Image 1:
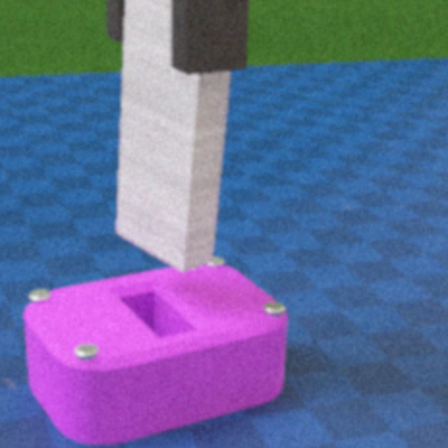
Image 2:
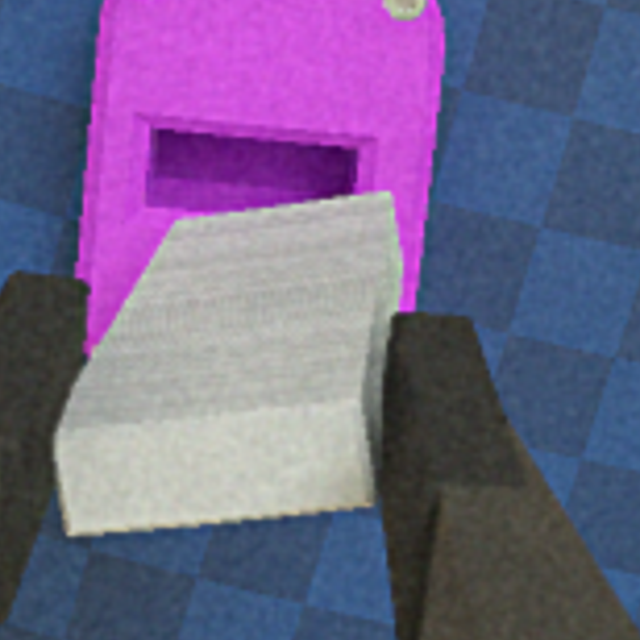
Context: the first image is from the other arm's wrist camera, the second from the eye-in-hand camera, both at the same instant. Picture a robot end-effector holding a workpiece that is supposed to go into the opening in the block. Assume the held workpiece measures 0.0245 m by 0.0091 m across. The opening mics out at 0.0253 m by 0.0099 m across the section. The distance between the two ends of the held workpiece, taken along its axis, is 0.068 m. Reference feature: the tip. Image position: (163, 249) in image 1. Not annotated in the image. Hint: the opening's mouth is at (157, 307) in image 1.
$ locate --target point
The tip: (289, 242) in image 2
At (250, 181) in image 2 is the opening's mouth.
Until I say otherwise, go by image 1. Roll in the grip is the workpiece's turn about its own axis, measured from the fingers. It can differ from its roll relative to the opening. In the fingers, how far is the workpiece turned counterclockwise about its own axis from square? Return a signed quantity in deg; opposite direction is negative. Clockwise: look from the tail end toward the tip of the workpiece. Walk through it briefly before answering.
Across its tip, its midline runs from (151, 253) to (175, 245)
Square in the fingers, that would run from (148, 251) to (177, 247)
So it's rolled about 15° counterclockwise
=> 15

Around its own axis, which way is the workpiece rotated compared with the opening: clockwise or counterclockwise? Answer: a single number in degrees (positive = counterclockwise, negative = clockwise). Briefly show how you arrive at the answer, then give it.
Across its tip, its midline runs from (151, 253) to (175, 245)
Matched to the opening, that would run from (148, 251) to (177, 247)
So it's rolled about 15° counterclockwise
=> 15

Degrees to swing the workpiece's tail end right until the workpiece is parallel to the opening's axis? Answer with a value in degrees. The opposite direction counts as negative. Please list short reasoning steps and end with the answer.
Tip at (163, 249)
30 mm back along its center line: (171, 129)
If it were straight, that would be at (162, 126)
The difference has a component of 8.6 px right
At about 4.47 px/mm, that's 8.6 / 4.47 = 1.9 mm
Its tail end leans asin(1.9 / 30) = 4° that way, so its tip points left
=> -4

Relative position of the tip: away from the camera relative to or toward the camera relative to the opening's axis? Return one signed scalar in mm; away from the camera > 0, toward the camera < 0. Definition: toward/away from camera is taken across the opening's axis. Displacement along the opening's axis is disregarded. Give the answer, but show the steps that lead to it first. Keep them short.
Image 1: tip at (163, 249), opening at (157, 307)
Image 2: tip at (289, 242), opening at (250, 181)
Let g be the gap along the axis, d the offset away from image 1's camera, and s the offset to the right in image 1
s ≈ 1.4 mm
In image 1 it looks 13.8 mm out along the axis: 0.9 g + 0.44 d = 13.8
In image 2 it looks 5.1 mm across the axis (right is positive): 0.91 d - 0.42 s = 5.1
Solving: g = 12.3 mm, d = 6.3 mm
=> 6.3

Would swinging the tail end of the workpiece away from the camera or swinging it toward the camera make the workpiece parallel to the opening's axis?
away

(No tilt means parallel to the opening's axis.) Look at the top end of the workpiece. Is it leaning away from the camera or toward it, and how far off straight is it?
Toward the camera, 4 degrees

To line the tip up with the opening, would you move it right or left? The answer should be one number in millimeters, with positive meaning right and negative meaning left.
-1.4

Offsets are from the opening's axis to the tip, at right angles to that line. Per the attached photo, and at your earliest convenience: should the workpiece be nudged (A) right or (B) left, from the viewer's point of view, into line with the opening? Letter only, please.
B
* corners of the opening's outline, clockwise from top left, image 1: (117, 290), (154, 283), (200, 324), (161, 333)
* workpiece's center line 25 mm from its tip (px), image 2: (266, 308)
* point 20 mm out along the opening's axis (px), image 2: (246, 220)
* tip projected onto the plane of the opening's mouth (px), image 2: (289, 217)
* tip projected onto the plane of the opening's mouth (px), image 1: (163, 295)
